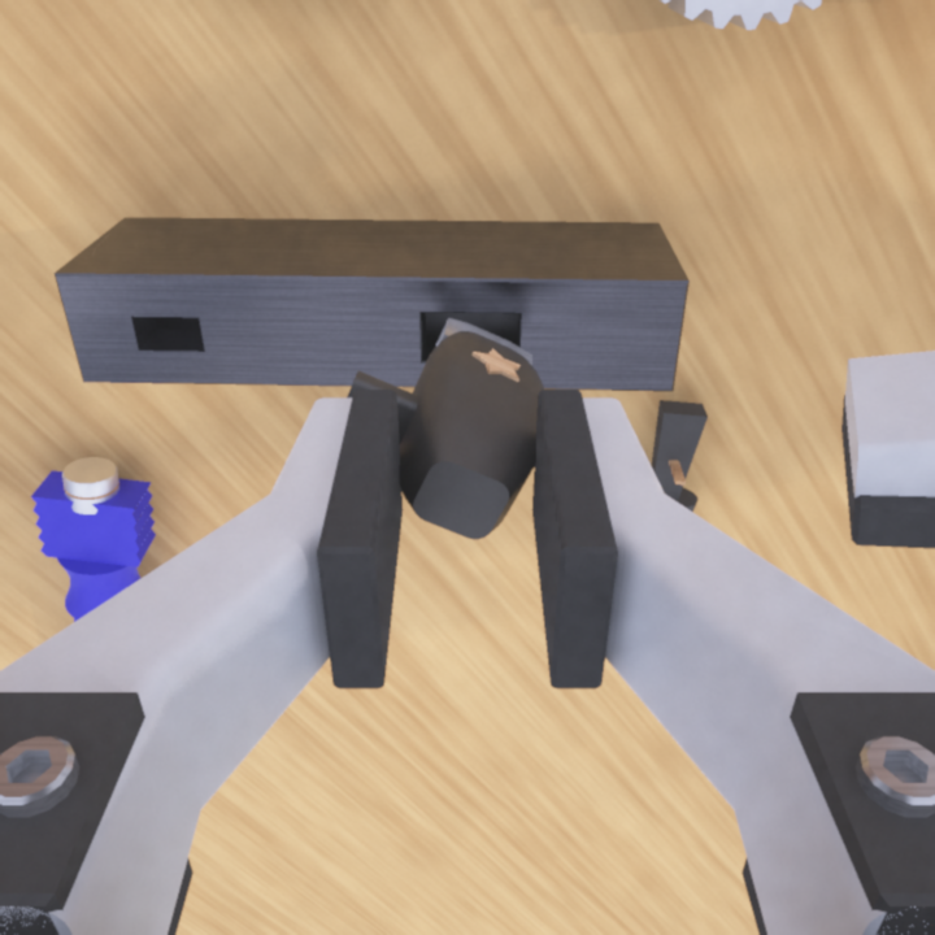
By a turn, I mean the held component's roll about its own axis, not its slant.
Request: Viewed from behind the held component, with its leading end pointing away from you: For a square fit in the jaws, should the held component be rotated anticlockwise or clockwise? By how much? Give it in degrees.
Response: anticlockwise, 24 degrees
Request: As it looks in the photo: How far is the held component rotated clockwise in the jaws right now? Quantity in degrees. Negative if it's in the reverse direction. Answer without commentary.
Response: 24
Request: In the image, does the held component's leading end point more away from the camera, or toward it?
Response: away
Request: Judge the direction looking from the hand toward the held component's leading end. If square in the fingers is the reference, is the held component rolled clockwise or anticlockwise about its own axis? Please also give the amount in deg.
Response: clockwise, 24 degrees
